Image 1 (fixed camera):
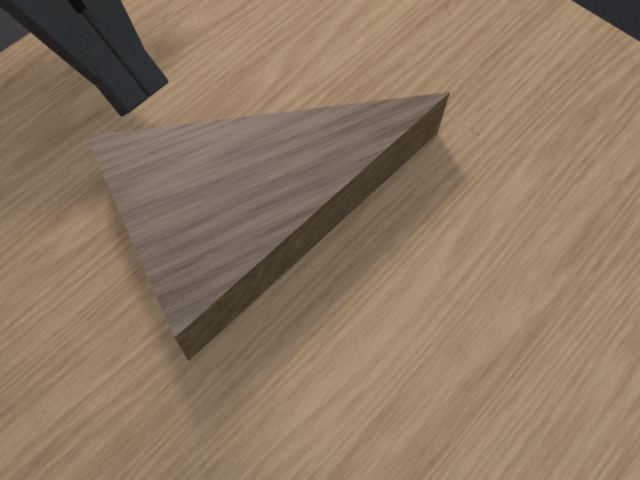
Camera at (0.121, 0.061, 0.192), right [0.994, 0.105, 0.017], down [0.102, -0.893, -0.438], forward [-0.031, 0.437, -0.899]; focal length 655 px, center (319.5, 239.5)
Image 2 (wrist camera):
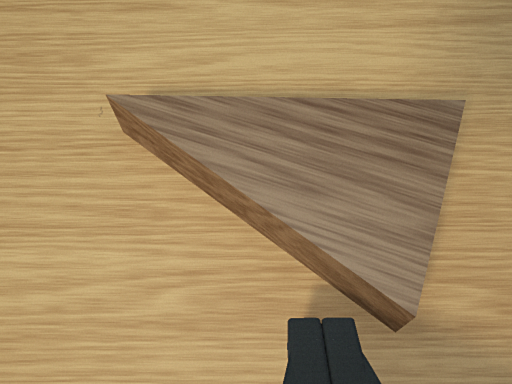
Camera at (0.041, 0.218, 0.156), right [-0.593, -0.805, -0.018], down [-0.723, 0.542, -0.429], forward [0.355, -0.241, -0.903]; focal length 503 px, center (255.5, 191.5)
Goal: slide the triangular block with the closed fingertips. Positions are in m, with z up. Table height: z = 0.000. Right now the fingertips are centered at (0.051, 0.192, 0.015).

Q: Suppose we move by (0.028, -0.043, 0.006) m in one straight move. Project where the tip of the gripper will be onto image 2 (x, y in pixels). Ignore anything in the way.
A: (372, 167)

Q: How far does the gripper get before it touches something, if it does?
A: About 0.010 m
